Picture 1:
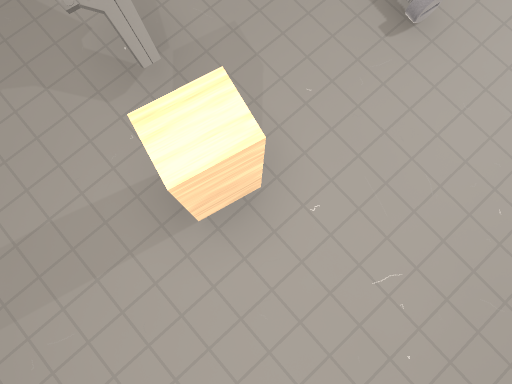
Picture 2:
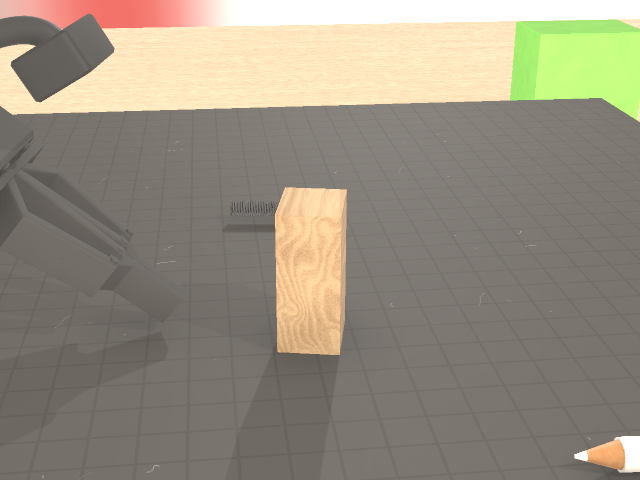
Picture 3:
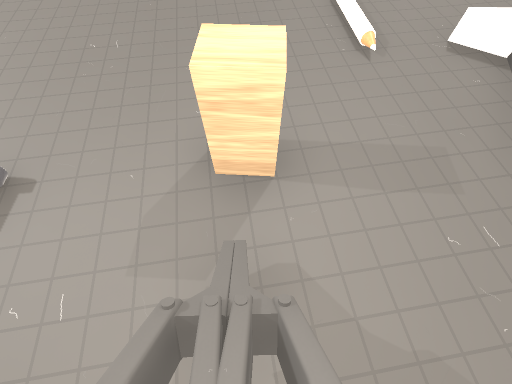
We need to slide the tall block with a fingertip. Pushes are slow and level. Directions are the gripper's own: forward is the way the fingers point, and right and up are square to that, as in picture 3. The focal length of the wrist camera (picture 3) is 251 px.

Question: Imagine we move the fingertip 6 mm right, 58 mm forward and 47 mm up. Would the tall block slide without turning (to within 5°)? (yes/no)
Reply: yes
